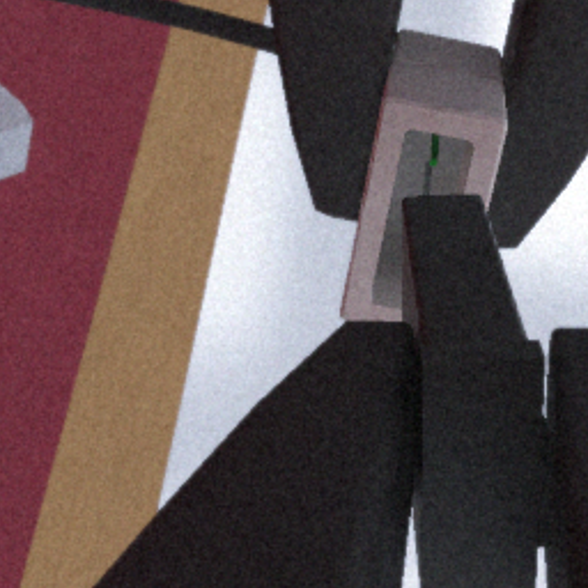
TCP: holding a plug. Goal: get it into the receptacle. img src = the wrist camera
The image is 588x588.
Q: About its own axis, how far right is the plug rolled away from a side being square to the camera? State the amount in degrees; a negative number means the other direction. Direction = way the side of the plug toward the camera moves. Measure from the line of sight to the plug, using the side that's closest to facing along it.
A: 10
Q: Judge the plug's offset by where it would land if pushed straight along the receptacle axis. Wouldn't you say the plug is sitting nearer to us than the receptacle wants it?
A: Yes
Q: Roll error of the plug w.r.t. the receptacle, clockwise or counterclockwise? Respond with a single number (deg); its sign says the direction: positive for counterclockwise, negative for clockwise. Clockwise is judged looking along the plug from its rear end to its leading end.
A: 11
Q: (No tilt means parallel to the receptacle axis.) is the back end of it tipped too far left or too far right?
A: right
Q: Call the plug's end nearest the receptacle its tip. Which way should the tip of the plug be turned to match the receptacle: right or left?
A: Right
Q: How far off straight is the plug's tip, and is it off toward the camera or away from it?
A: 2°, away from the camera
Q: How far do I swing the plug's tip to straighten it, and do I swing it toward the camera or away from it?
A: 2°, toward the camera
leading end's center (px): (440, 301)
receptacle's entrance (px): (420, 224)
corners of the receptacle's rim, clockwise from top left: (405, 128), (475, 141), (435, 316), (368, 303)
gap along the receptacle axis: 18 mm
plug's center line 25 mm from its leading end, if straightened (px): (431, 528)
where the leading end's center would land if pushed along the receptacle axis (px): (445, 203)
